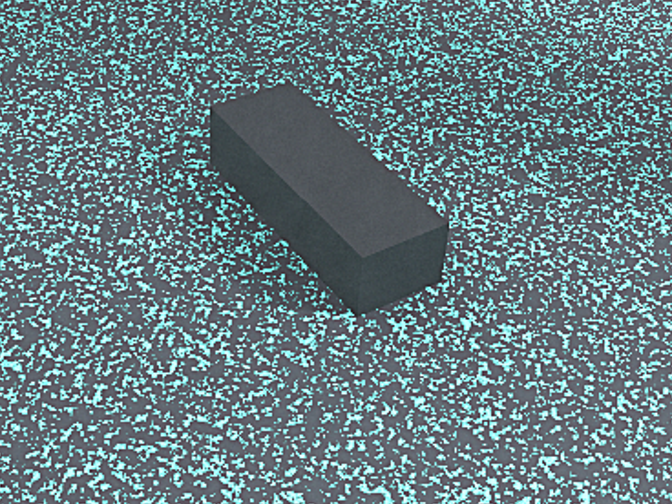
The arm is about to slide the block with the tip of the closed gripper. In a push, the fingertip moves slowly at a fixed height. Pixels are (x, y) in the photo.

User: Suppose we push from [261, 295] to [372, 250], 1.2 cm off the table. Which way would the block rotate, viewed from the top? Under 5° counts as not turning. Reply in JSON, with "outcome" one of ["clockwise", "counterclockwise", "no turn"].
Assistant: {"outcome": "counterclockwise"}
